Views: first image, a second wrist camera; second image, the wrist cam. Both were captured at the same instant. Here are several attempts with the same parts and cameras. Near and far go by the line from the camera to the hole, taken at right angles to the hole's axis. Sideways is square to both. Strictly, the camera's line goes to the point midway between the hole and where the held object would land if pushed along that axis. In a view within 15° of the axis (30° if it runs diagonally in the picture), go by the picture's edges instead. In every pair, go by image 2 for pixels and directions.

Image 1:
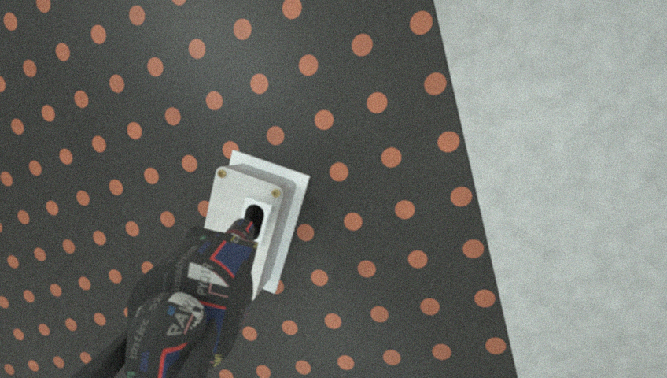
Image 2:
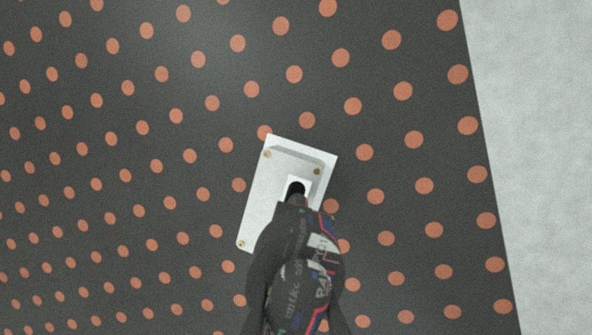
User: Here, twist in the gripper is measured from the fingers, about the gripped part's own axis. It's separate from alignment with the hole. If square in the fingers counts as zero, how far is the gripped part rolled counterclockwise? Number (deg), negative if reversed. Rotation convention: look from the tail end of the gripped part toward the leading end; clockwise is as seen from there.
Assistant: -16.8
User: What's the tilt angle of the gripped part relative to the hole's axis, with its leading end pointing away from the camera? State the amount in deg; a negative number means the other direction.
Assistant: -2.3
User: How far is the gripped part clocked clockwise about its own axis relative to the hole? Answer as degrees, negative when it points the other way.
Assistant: -0.1
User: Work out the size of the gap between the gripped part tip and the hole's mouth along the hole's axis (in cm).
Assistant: 2.57

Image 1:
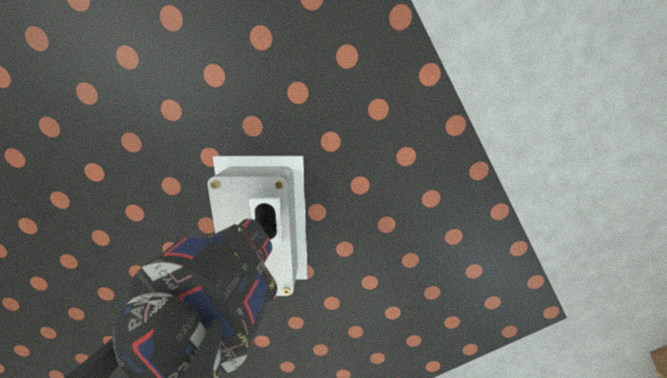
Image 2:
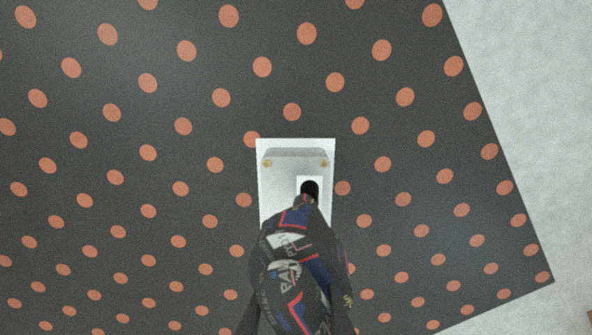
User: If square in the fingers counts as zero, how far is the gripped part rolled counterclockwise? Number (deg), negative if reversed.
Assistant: 28.6
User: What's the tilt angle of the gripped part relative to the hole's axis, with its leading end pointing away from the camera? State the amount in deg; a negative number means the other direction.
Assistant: 1.2
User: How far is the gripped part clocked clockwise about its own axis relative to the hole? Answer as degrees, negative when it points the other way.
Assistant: -28.6
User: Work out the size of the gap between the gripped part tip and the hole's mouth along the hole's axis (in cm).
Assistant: 1.84

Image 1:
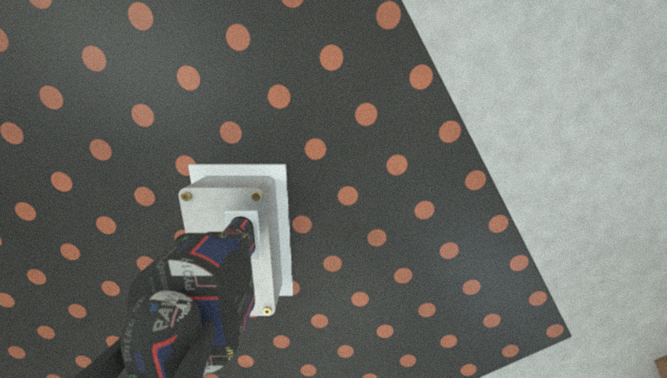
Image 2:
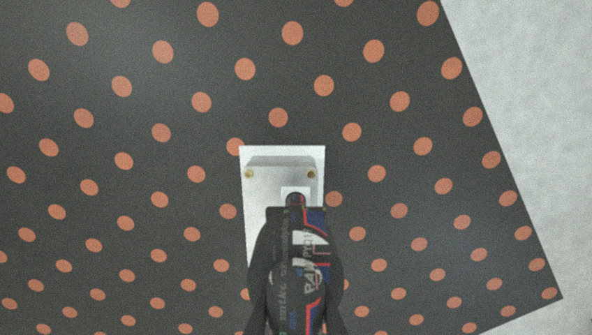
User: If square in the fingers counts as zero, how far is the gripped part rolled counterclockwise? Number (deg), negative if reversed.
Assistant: 0.0
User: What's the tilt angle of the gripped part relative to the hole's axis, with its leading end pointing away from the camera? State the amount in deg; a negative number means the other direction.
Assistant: 0.0
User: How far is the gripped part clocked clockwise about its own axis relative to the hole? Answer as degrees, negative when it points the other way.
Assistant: 0.0
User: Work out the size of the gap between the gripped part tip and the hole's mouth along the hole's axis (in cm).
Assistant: 0.03

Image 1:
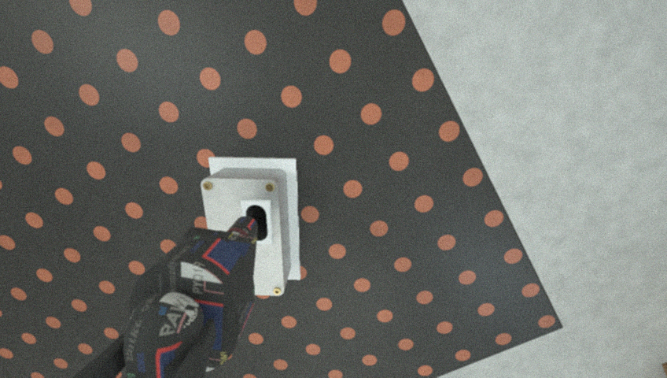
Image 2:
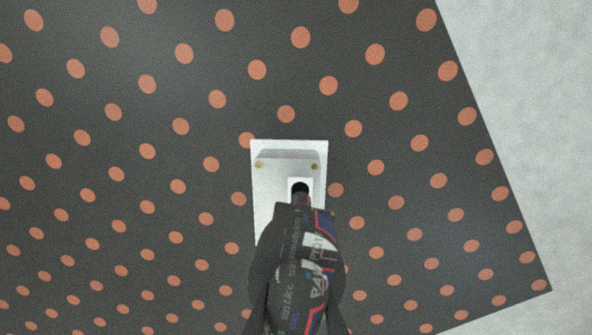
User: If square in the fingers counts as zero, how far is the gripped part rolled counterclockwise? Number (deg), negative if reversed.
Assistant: -10.0
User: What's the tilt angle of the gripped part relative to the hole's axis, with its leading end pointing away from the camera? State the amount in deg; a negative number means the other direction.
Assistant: 0.0
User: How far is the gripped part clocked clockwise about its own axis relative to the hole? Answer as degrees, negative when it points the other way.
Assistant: 9.3
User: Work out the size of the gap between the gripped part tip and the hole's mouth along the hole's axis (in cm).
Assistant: 2.12

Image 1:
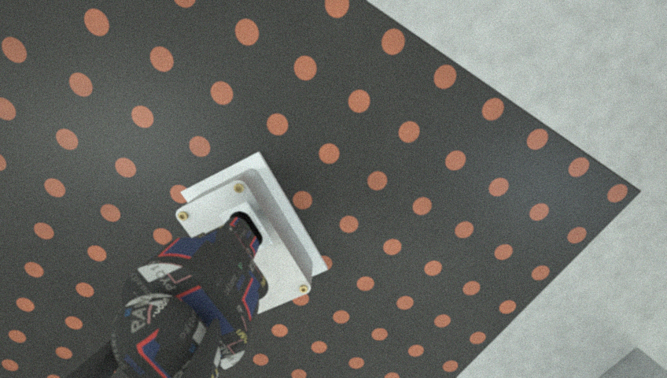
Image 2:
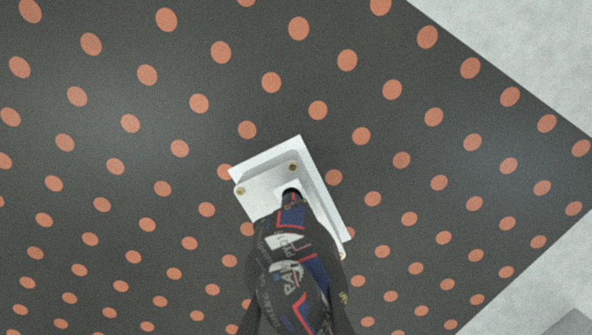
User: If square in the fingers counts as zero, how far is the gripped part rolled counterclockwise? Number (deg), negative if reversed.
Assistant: 26.3
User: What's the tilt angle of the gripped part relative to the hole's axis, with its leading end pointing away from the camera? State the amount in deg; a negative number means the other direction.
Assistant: 0.0
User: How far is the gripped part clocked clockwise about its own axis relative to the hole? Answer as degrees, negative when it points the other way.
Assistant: 0.0
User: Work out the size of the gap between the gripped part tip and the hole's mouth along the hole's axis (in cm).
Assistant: 0.76
